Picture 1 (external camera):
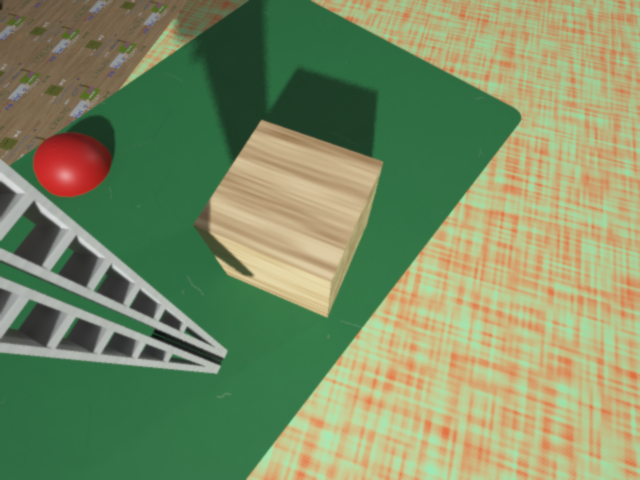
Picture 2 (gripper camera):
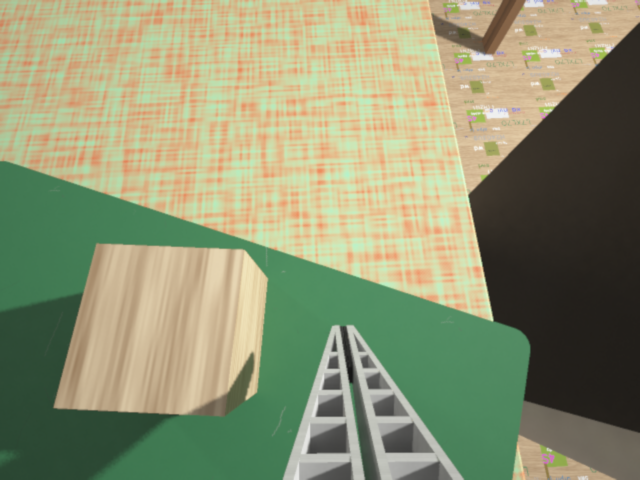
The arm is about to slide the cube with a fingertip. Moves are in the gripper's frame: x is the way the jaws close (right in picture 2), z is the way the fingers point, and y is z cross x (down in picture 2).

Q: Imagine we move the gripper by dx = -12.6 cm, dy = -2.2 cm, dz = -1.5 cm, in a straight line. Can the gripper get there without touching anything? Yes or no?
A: No

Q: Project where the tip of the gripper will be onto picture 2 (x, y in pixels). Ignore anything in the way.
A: (22, 301)

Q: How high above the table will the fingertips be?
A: 7.0 cm

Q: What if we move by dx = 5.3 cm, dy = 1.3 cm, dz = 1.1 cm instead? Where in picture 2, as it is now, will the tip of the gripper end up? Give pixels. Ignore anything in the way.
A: (449, 346)

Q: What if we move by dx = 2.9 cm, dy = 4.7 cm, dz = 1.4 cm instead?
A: (396, 402)

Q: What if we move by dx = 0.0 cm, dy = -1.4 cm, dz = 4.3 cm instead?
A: (337, 273)
